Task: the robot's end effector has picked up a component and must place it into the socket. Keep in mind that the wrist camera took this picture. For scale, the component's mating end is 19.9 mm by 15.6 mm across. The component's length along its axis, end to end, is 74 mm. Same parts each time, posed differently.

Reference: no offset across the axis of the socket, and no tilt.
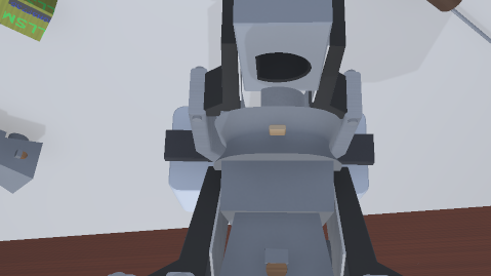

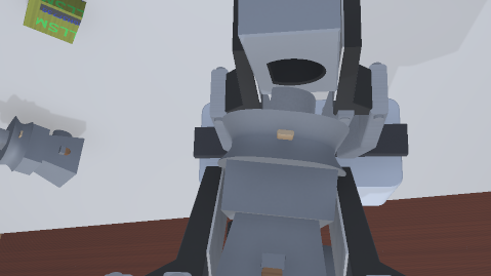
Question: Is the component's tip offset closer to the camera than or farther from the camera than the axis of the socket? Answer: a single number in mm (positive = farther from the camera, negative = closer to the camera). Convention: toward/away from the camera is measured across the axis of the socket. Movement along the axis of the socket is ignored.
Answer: 1.7
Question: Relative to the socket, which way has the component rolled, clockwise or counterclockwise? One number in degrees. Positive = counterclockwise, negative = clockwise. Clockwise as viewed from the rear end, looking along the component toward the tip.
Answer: -7

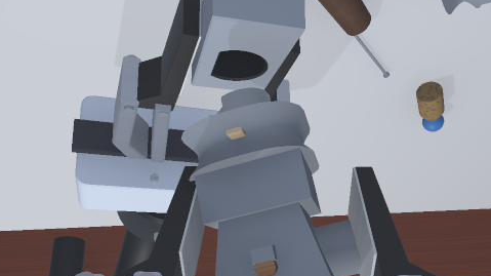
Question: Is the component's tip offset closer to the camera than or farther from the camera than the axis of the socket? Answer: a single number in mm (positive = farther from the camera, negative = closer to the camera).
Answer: -1.3
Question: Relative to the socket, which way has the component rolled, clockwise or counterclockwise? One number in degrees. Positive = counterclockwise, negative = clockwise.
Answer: 27

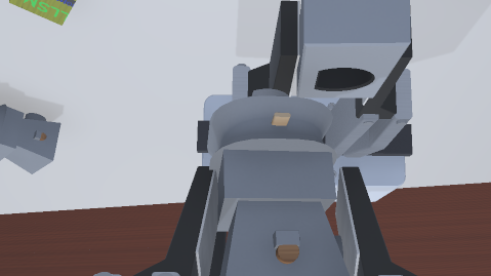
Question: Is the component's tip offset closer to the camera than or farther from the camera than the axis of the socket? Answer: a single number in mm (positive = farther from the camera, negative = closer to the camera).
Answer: 9.7
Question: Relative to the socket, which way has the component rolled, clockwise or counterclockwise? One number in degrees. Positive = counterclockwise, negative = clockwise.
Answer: -11

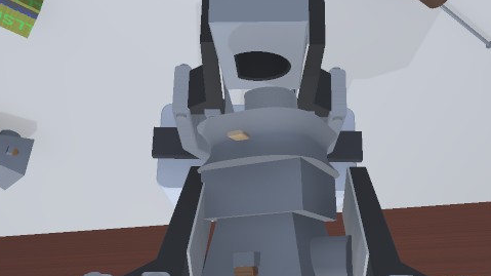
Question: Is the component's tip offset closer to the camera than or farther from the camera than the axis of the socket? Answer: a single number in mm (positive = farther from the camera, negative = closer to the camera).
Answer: 0.1
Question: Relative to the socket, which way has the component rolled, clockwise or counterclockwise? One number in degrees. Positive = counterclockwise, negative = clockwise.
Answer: 23
